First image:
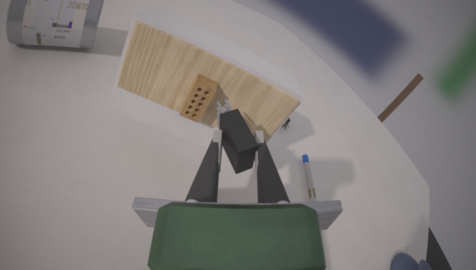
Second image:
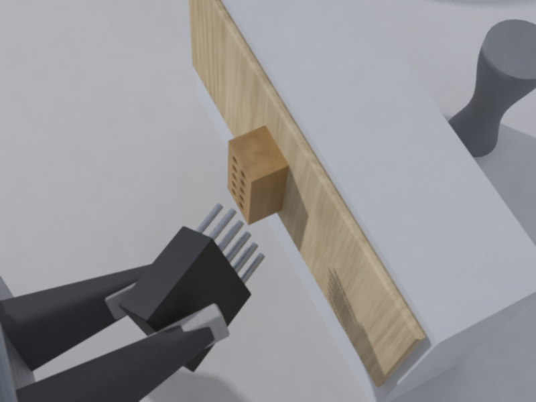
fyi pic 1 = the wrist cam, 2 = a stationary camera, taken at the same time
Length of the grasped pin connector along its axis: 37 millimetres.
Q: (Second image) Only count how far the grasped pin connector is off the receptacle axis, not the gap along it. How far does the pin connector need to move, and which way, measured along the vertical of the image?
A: 12.2 mm toward the top
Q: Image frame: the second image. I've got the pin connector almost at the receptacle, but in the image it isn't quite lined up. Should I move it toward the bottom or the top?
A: top
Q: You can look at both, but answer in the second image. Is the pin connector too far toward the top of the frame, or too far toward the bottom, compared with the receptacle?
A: Too far toward the bottom
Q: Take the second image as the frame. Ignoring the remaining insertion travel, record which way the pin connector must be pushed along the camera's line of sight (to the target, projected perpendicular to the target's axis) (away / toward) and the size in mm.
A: Away, 11.5 mm
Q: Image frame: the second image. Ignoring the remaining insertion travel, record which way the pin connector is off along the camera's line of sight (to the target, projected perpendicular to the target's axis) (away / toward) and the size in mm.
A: Toward, 11.5 mm
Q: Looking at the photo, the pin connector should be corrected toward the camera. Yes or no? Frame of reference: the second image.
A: No
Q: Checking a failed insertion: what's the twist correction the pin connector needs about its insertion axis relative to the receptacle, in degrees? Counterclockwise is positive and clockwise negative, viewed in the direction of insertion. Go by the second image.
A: -29°
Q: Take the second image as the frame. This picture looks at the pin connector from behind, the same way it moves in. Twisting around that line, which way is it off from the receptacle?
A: Counterclockwise.
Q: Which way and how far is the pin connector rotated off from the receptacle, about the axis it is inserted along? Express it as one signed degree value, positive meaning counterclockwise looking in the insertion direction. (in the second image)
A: +29°
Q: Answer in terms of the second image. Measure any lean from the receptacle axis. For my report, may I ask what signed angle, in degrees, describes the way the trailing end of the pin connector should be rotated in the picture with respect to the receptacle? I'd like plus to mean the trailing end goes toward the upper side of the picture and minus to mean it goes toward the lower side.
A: +26°
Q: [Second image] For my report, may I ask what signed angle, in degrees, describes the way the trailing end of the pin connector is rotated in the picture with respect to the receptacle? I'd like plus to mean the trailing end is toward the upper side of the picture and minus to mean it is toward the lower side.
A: -26°
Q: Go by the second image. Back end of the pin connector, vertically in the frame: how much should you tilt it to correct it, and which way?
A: 26°, up
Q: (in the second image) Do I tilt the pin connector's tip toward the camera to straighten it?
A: Yes.
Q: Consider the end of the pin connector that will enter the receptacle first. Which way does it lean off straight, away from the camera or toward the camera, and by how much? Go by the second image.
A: Away from the camera, 10°
